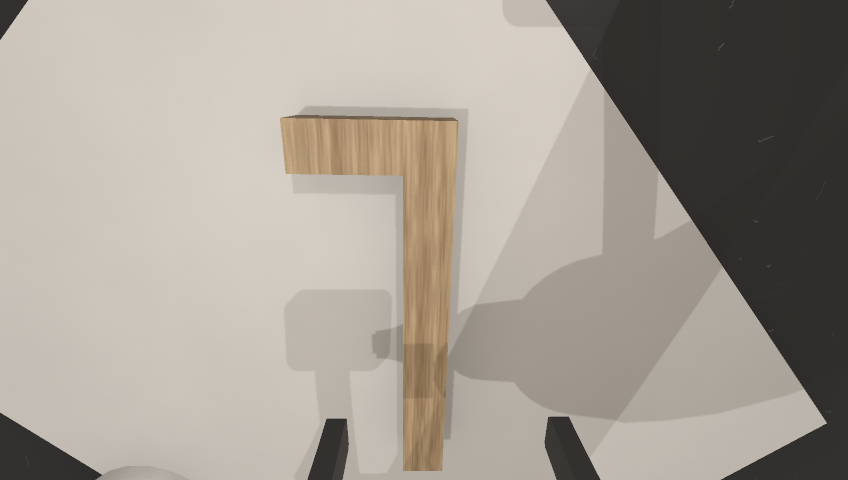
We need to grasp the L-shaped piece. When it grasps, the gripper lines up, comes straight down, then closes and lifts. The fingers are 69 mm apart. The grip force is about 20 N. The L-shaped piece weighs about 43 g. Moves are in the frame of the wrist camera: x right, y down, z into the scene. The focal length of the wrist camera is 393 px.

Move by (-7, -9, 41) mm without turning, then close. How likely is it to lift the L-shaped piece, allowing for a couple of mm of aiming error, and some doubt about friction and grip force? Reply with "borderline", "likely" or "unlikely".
likely
